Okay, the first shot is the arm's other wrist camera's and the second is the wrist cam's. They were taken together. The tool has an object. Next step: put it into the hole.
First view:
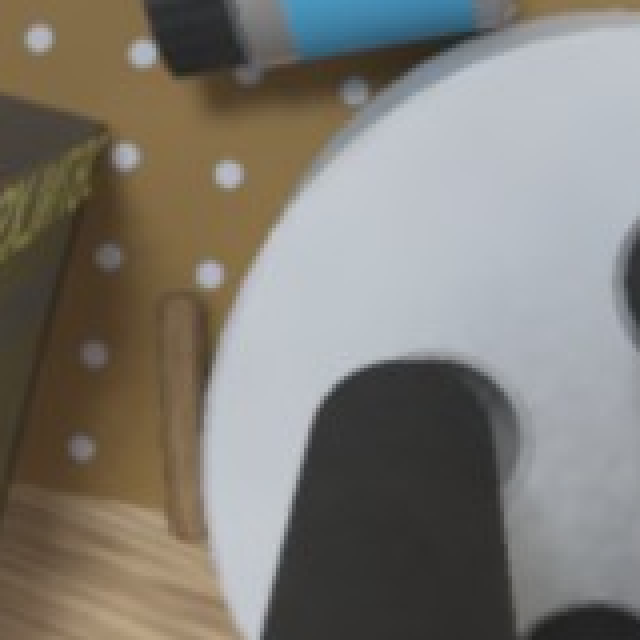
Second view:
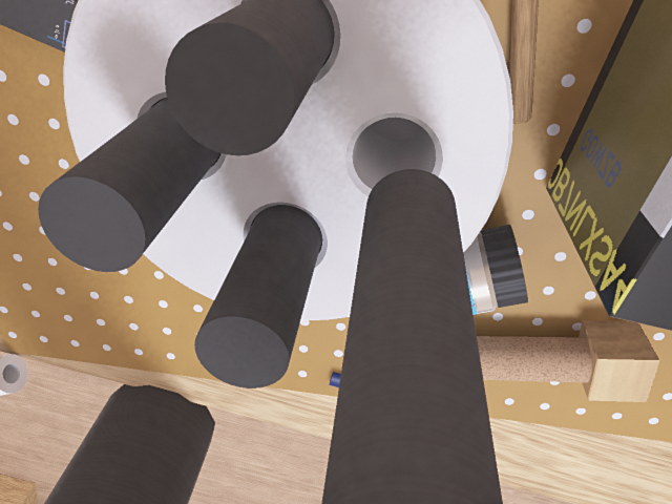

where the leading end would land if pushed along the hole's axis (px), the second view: [410, 179]
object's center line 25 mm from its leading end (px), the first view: [396, 520]
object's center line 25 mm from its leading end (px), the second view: [410, 260]
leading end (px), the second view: [410, 210]
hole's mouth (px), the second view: [393, 160]
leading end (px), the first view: [401, 448]
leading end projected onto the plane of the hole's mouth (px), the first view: [403, 402]
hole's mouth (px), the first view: [435, 446]
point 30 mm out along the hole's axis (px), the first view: [435, 524]

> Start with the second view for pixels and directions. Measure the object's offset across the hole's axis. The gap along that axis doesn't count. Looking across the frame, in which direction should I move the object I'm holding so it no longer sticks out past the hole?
To the left.

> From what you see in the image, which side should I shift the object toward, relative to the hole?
The left

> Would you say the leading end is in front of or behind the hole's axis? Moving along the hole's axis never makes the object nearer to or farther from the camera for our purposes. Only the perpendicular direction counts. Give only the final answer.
behind
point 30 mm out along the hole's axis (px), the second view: [390, 206]

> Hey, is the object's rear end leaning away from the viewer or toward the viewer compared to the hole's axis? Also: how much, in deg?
0°

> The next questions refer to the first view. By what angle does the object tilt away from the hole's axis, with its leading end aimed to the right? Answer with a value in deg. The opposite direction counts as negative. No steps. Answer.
0
